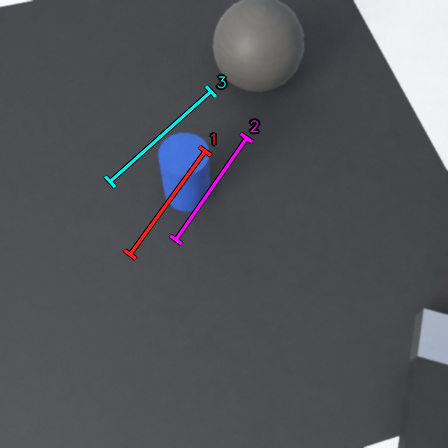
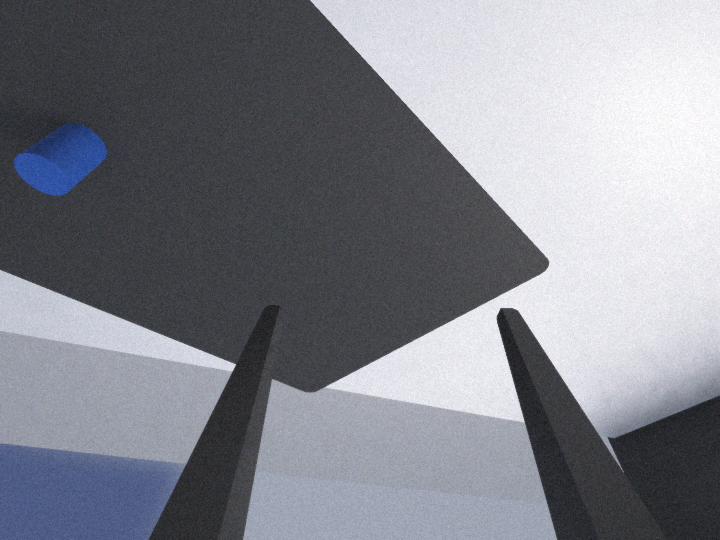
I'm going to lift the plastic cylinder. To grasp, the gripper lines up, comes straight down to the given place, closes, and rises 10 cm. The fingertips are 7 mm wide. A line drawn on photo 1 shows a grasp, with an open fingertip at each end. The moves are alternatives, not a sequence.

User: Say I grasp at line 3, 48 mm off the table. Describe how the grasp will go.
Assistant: The fingers miss it, and close on air.

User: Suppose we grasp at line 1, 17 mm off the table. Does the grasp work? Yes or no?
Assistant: Yes
